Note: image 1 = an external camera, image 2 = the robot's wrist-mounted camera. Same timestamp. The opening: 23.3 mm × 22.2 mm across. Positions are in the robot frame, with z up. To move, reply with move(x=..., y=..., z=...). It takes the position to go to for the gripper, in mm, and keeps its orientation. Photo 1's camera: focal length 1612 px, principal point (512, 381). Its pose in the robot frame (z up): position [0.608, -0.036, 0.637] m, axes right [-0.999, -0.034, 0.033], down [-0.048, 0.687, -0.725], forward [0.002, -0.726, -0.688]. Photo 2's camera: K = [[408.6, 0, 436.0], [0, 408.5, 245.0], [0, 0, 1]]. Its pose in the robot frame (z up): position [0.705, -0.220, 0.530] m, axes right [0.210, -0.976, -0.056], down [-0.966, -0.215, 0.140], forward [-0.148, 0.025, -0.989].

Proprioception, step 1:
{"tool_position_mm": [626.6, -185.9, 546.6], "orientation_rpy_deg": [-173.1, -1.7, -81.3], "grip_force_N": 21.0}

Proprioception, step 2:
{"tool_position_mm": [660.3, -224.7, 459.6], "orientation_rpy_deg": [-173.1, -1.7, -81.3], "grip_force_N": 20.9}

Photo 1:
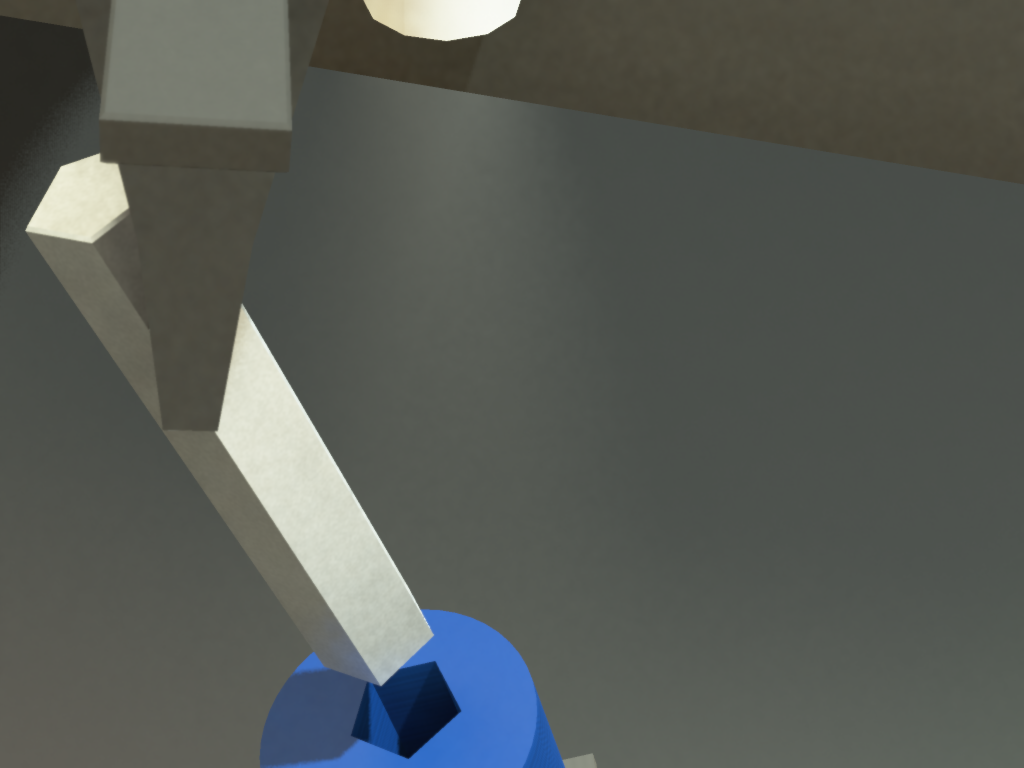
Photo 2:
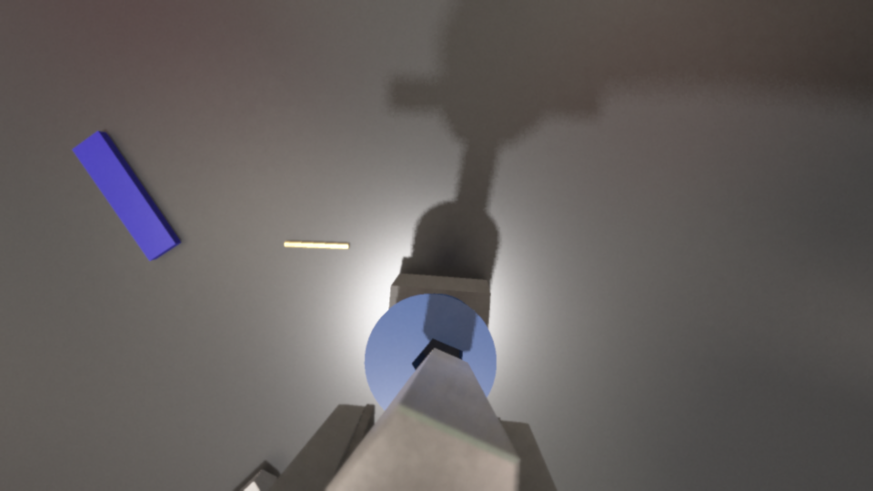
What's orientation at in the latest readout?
[-173.1, -1.7, -81.3]

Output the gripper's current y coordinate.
-224.7

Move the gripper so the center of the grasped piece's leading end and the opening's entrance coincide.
move(x=655.4, y=-223.7, z=437.9)

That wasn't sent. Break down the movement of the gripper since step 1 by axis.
[33.7, -38.8, -87.0]
